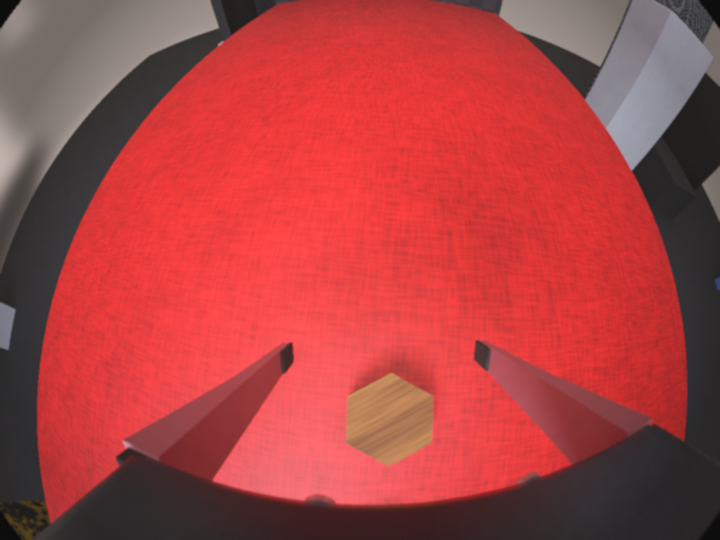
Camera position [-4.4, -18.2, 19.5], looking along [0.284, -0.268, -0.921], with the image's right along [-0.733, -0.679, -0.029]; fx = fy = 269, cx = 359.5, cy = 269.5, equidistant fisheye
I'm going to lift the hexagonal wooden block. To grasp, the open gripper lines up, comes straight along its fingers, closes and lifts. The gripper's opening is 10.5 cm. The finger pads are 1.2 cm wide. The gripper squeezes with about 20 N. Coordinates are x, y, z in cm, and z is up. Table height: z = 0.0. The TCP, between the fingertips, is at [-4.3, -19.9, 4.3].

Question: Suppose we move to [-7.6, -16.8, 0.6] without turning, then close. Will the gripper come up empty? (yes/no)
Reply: no

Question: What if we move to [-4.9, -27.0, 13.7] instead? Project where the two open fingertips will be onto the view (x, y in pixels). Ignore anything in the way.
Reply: [398, 156] and [624, 190]
